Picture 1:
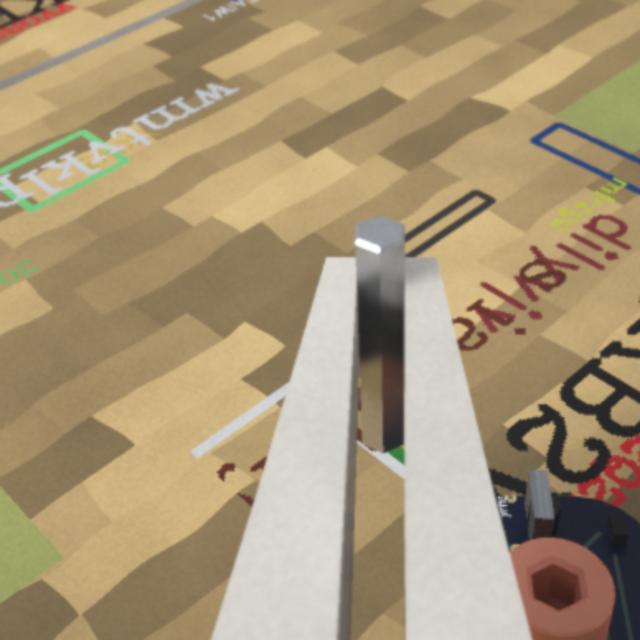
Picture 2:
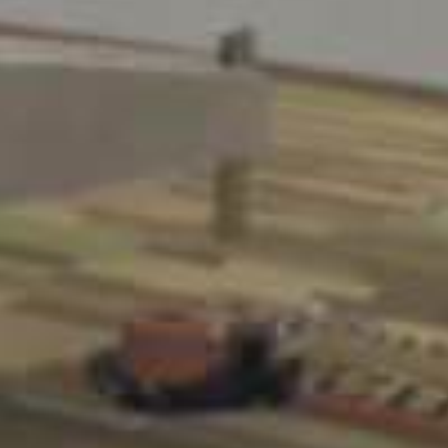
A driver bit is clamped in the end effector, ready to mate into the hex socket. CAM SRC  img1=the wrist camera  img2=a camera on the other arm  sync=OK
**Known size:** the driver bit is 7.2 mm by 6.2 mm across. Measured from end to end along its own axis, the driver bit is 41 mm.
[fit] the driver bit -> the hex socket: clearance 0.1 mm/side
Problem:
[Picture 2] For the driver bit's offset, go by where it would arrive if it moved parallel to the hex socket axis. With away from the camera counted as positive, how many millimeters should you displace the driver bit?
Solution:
-29.2 mm
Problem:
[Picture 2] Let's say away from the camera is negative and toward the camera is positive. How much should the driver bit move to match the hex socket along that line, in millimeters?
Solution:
+29.2 mm
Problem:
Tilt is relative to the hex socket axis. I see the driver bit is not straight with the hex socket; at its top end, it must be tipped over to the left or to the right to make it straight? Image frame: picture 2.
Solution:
It must be tipped to the right.
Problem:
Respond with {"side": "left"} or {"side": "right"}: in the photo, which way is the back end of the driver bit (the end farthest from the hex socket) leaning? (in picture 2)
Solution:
{"side": "left"}
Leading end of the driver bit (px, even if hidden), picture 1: [383, 436]
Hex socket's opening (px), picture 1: [556, 583]
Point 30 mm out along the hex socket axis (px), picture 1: [579, 439]
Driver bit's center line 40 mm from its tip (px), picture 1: [380, 237]
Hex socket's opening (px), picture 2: [166, 316]
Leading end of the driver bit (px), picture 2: [231, 240]
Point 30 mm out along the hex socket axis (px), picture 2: [177, 150]
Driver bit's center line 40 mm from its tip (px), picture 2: [237, 32]
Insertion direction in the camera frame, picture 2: [-0.06, 0.95, 0.31]
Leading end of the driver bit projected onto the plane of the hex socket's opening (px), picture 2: [228, 274]
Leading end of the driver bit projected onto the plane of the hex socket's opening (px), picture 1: [383, 466]
